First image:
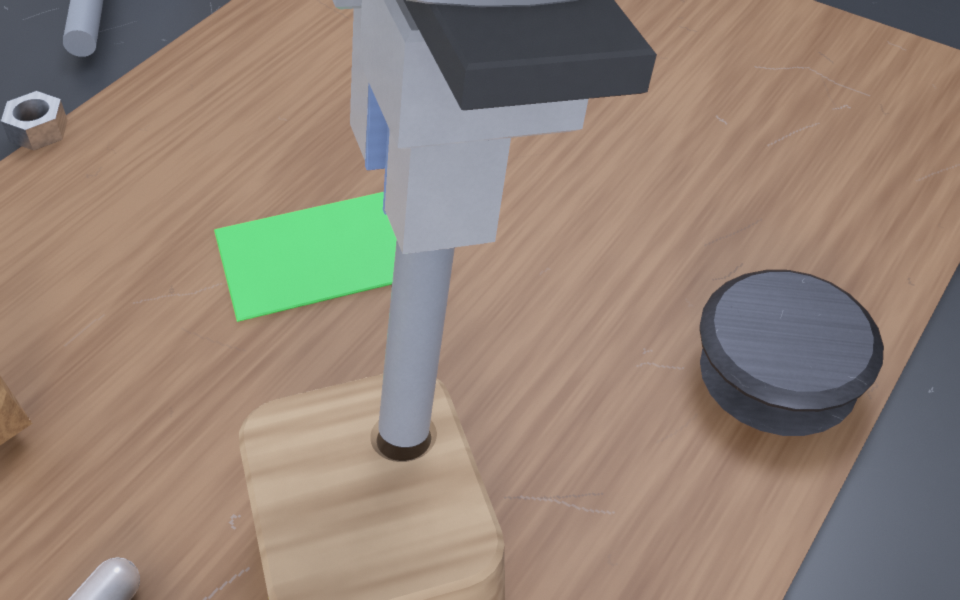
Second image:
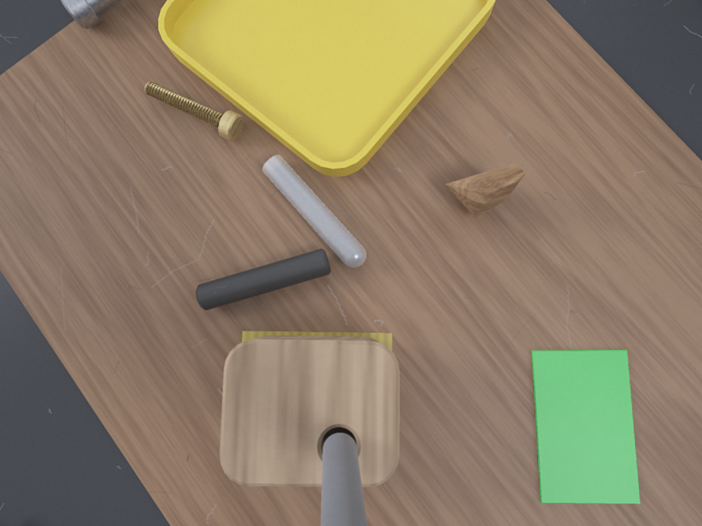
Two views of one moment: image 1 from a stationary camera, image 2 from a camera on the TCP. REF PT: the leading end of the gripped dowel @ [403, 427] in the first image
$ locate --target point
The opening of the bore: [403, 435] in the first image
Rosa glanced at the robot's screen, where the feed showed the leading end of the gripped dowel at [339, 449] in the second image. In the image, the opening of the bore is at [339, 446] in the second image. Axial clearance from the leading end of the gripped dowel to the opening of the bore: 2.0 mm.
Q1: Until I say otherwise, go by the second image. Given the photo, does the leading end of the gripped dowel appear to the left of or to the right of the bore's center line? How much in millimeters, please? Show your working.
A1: Tip at [339, 449], bore at [339, 446]
Gap along the axis ≈ 2.0 mm
Pushed straight in, it lands at [339, 447]
Its miss has a component of 0.8 px right
Scale that way ≈ 3.22 px/mm
Offset = 0.8 / 3.22 = 0.2 mm
Answer: right, 0.2 mm
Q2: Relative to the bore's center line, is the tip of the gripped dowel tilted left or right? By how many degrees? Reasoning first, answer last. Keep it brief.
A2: Tip at [339, 449]
30 mm back along its center line: [342, 506]
If it were straight, that would be at [340, 486]
The difference has a component of 2.5 px right
At about 4.19 px/mm, that's 2.5 / 4.19 = 0.6 mm
Its tail end leans asin(0.6 / 30) = 1° that way, so its tip points left
Answer: left, 1°
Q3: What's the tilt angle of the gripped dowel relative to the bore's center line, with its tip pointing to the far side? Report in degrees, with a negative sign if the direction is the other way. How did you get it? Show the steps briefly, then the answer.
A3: If it were straight, the gripped dowel would be seen about 16° from end-on
It's seen about 25° from end-on
Its tail end leans 25 - 16 = 9° to the far side, so its tip points to the near side
Answer: -9
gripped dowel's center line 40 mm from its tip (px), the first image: [421, 275]
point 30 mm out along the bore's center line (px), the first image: [392, 333]
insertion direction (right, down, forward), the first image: [0.02, 0.72, 0.70]
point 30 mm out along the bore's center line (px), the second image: [339, 481]
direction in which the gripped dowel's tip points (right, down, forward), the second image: [-0.05, -0.04, 1.00]
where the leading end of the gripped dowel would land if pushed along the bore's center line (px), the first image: [404, 434]
